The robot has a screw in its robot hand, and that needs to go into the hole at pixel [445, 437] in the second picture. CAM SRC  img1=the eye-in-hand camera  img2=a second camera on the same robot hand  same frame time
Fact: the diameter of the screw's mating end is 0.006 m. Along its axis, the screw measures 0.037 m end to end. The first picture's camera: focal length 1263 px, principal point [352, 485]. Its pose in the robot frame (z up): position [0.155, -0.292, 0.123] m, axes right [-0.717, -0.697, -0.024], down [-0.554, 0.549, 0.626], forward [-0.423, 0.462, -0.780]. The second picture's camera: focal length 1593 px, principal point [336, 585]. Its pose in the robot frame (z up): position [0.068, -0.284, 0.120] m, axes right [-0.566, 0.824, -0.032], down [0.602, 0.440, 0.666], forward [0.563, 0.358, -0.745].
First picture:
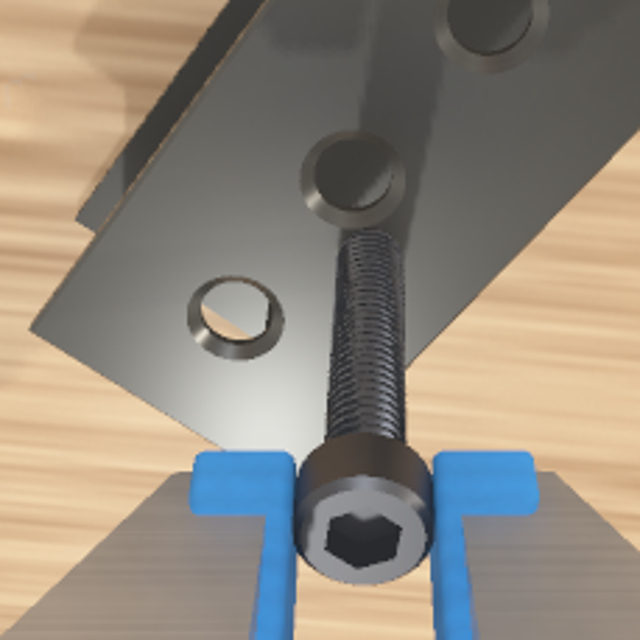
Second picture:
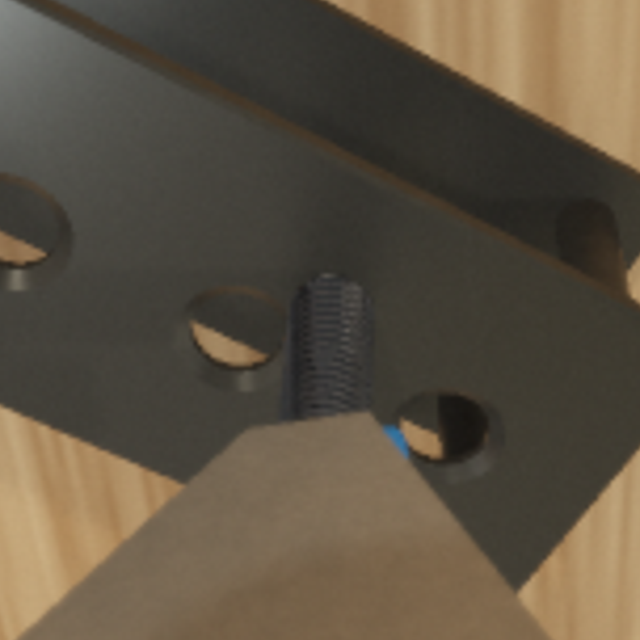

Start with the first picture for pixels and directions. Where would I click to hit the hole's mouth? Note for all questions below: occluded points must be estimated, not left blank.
[235, 319]
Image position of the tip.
[370, 257]
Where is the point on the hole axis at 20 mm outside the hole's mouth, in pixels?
[211, 453]
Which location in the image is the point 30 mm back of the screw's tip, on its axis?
[364, 470]
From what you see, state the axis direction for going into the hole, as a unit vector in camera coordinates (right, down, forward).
[0.02, -0.63, 0.78]
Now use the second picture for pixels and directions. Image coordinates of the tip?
[331, 309]
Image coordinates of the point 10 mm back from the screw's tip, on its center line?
[326, 392]
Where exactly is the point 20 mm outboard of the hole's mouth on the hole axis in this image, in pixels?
[451, 622]
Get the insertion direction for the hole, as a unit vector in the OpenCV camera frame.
[0.03, -0.67, 0.75]
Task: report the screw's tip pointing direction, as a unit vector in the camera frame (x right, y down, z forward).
[0.03, -0.67, 0.75]
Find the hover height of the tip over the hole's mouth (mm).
0.1 mm
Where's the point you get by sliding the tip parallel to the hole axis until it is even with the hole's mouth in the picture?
[331, 308]
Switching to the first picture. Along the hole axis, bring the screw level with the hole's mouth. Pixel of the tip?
[370, 257]
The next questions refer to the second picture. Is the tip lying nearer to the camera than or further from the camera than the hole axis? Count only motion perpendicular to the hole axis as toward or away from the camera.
nearer
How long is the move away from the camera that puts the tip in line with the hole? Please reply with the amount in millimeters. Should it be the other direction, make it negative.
11.0
